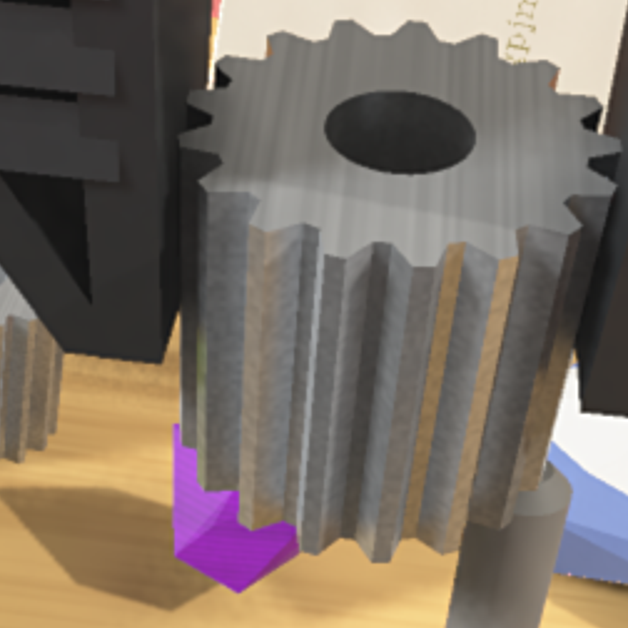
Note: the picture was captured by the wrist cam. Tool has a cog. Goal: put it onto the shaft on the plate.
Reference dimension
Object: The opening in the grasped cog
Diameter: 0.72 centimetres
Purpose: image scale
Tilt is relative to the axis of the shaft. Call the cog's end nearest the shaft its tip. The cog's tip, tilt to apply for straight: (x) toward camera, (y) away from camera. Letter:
x

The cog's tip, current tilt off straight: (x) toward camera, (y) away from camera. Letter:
y

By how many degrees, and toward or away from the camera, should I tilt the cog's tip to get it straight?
7.8 degrees, toward the camera.

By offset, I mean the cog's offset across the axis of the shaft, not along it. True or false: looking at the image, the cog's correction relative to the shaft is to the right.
True
